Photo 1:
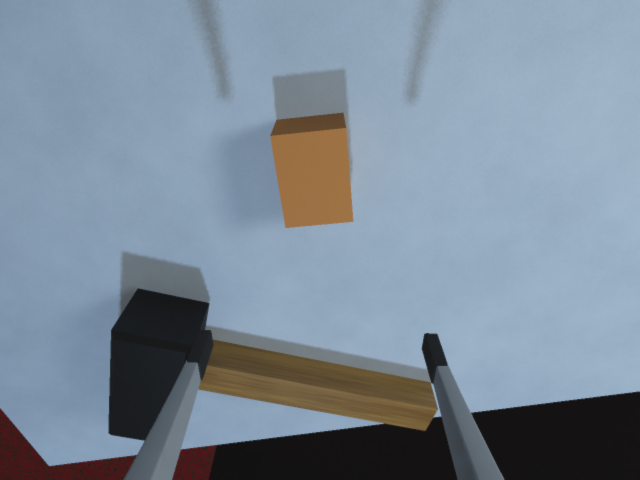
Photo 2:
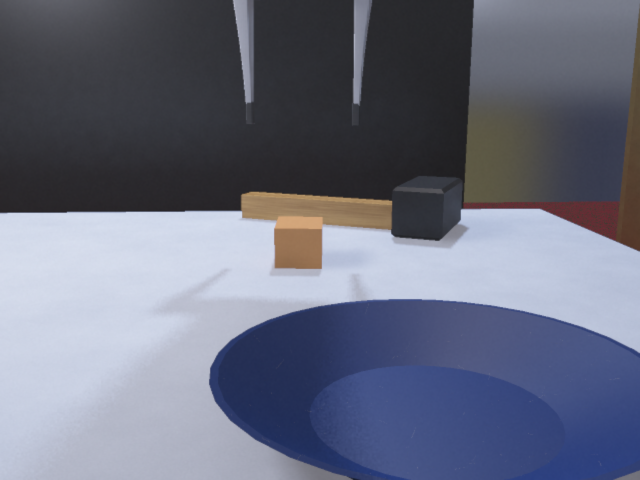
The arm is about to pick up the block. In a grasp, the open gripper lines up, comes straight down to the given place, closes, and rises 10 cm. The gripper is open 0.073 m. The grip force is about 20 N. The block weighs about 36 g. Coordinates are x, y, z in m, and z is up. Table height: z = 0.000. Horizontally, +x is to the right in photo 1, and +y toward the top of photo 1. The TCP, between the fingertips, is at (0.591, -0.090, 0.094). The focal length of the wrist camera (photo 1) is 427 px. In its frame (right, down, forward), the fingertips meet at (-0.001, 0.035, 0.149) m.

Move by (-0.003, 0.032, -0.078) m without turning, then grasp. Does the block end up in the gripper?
Yes.

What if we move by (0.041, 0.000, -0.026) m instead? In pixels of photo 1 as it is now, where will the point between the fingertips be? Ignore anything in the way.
(419, 294)

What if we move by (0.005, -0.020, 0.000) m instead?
(330, 380)
